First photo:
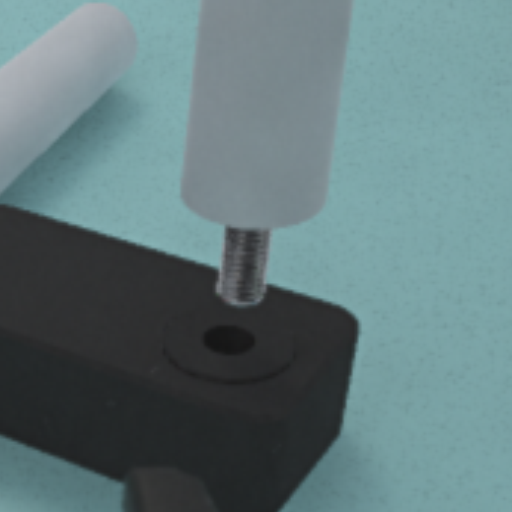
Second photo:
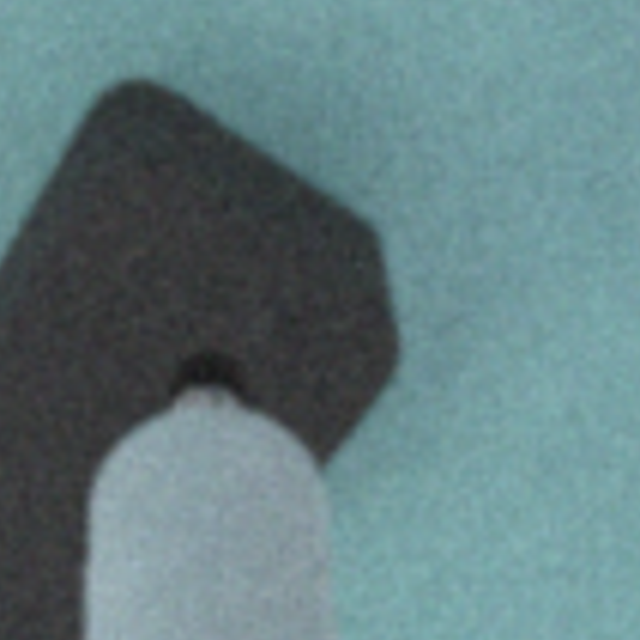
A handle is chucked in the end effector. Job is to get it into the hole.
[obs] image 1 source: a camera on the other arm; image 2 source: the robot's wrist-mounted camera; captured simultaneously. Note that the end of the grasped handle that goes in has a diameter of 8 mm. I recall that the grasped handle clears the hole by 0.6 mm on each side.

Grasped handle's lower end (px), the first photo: [240, 294]
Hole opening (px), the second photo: [210, 390]
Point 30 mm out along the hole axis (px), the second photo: [213, 535]
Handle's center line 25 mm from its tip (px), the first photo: [256, 163]
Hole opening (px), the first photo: [228, 339]
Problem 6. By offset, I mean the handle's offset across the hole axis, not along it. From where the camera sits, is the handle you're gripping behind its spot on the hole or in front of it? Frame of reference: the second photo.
In front
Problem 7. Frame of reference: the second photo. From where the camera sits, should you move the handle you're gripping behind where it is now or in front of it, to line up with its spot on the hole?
Behind
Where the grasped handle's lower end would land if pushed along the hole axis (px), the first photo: [235, 338]
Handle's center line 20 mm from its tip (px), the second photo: [208, 519]
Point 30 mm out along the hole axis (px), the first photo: [246, 188]
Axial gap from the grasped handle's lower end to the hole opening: 9 mm
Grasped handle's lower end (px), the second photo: [206, 421]
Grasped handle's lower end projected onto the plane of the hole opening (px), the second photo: [206, 380]
